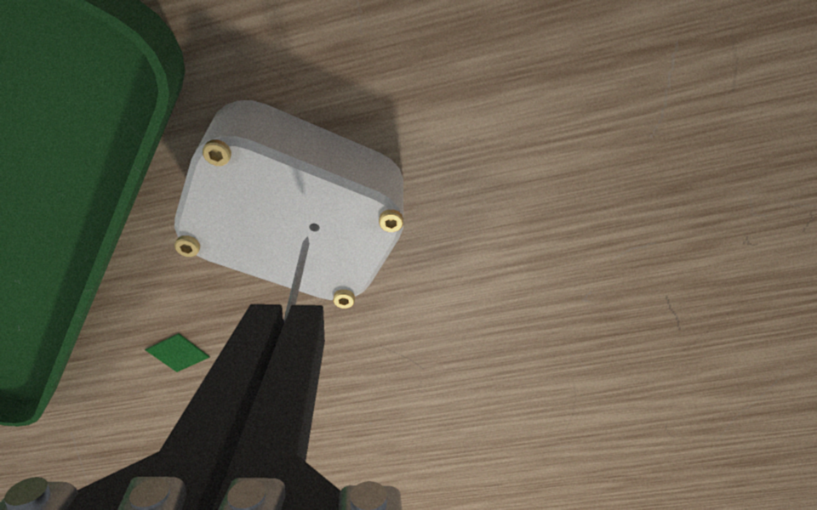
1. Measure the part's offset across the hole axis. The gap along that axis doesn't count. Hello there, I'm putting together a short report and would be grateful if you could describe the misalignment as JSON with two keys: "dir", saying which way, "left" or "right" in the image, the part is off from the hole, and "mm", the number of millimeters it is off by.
{"dir": "left", "mm": 1}

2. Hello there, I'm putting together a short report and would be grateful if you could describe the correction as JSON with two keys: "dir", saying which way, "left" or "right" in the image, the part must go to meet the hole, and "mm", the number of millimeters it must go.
{"dir": "right", "mm": 1}

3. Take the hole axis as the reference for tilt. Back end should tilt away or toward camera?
away

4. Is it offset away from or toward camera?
Toward
